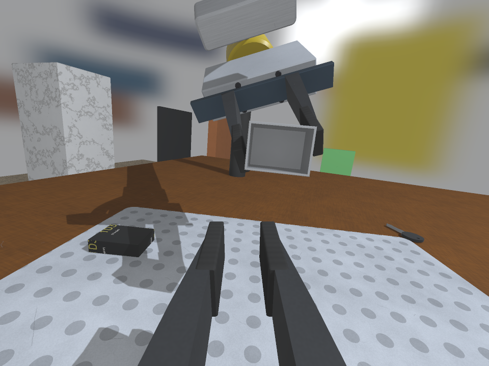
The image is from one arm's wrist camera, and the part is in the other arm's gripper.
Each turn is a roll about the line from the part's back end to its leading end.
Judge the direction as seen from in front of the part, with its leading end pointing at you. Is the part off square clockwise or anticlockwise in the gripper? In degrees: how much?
19° clockwise
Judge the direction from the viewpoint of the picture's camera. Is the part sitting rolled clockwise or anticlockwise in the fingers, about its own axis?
clockwise
